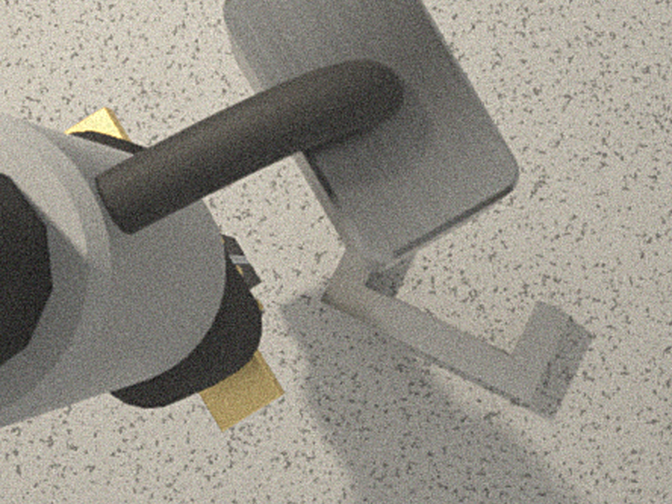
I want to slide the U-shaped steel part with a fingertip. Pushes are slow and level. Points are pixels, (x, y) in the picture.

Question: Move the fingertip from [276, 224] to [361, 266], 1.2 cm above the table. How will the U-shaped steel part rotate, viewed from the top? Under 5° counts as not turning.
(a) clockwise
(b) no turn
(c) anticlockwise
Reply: b
